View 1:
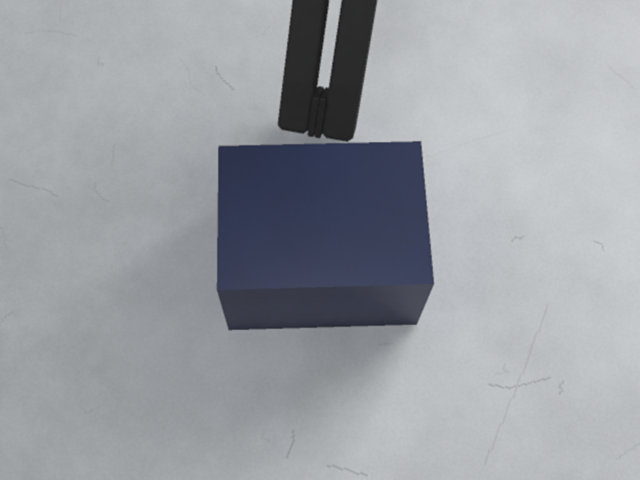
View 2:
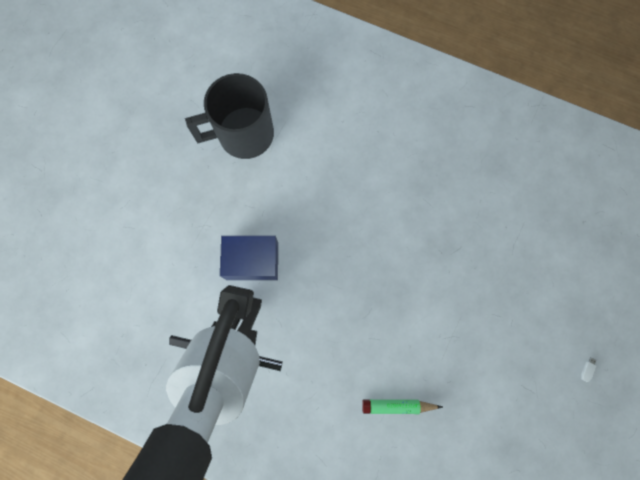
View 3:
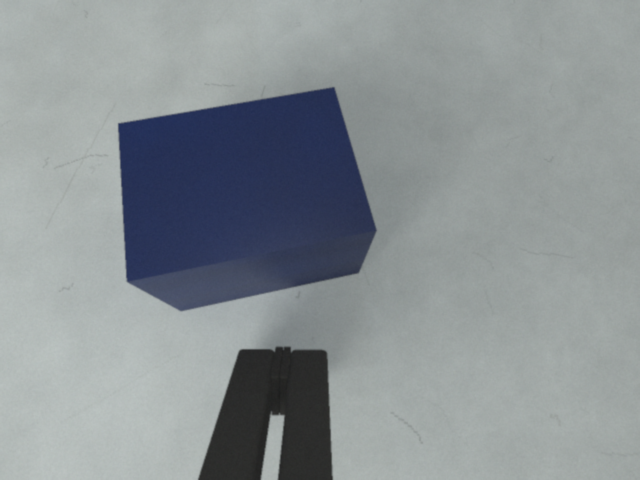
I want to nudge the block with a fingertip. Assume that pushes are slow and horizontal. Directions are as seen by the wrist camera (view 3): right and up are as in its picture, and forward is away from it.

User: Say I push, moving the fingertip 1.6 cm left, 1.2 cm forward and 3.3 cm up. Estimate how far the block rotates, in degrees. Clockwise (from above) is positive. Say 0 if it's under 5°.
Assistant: 17
